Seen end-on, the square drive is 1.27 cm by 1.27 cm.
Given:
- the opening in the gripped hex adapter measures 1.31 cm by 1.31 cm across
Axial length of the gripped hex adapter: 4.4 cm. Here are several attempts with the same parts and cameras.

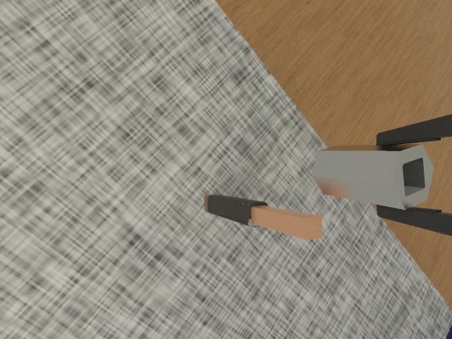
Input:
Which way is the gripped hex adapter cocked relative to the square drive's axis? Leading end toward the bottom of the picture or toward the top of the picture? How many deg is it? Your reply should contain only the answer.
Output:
5 deg up
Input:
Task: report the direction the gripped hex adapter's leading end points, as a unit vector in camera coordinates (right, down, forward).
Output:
[-0.43, -0.06, 0.90]

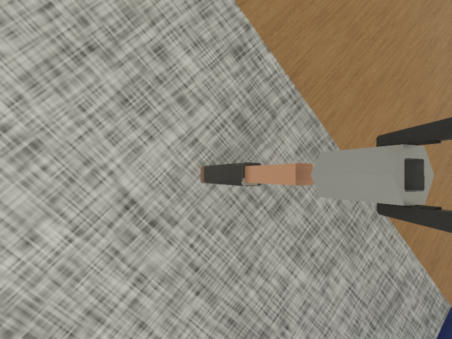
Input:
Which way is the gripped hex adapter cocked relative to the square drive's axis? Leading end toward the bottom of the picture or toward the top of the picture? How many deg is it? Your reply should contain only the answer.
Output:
0 deg
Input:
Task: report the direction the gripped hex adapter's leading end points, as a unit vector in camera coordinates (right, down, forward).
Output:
[-0.44, 0.02, 0.90]

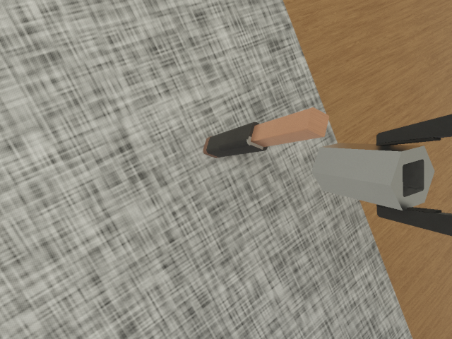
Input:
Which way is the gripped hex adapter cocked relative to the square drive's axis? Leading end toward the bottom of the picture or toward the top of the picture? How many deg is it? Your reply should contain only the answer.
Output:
7 deg up
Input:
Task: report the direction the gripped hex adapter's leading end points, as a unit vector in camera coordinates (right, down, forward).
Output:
[-0.41, -0.11, 0.91]

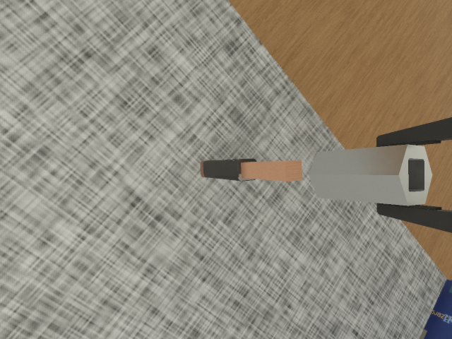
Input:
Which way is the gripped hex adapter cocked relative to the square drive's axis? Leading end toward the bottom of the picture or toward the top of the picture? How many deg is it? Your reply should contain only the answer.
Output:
2 deg down
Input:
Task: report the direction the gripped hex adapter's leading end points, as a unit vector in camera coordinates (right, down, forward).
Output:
[-0.53, 0.01, 0.85]

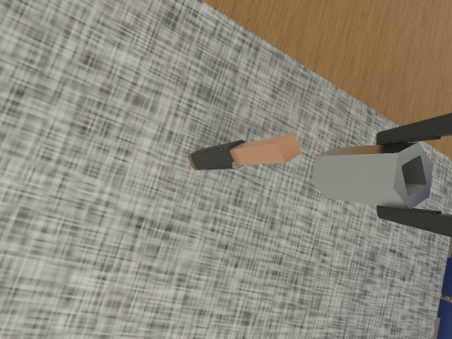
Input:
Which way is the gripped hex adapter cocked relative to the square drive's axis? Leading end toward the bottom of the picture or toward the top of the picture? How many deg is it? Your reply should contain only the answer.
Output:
1 deg up
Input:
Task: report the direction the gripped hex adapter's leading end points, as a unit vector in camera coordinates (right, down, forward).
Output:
[-0.43, -0.01, 0.90]

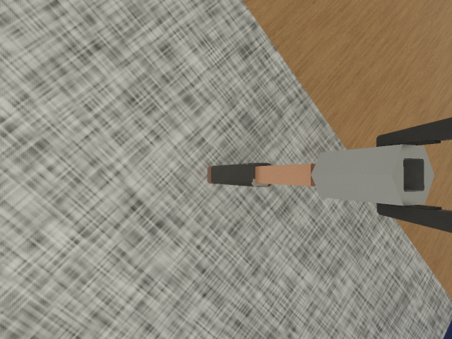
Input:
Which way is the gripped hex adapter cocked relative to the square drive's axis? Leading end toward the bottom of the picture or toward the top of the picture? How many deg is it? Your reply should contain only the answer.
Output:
0 deg
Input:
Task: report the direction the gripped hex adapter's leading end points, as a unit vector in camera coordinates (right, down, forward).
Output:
[-0.42, 0.02, 0.91]

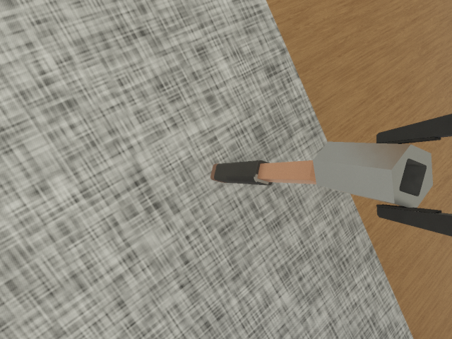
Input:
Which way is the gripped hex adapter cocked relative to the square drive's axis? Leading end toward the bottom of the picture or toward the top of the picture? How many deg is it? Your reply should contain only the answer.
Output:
7 deg up
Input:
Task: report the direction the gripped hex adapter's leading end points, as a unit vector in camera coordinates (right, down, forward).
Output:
[-0.40, -0.11, 0.91]
